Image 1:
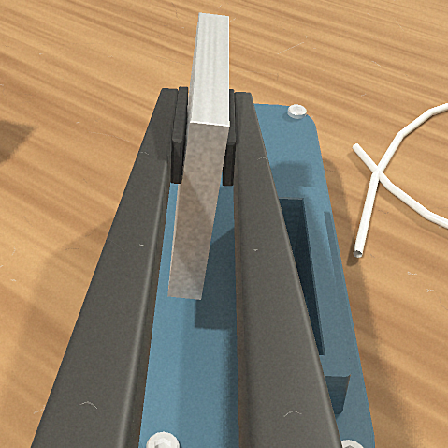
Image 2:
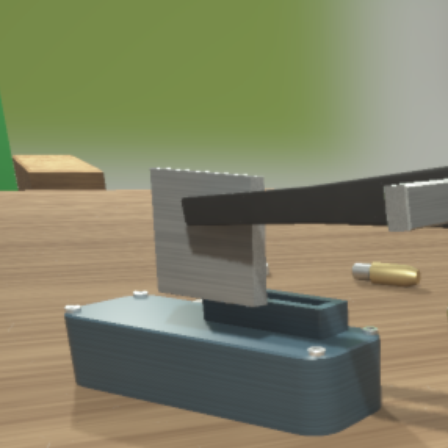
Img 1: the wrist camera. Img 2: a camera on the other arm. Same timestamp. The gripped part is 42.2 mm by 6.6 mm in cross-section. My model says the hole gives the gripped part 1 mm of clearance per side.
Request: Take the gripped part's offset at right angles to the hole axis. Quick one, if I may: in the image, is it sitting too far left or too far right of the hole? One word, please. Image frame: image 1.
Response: left

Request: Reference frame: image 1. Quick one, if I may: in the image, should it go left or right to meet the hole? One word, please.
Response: right

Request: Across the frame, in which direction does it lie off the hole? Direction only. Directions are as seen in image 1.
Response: left

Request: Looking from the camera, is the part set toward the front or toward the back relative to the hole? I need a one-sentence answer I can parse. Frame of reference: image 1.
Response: It is set toward the back.

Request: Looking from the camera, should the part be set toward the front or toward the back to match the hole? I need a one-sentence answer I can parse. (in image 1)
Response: It should be set toward the front.

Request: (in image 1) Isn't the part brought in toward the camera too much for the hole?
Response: No

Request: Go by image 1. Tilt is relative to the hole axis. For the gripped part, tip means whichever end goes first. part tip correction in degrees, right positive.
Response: 4.4
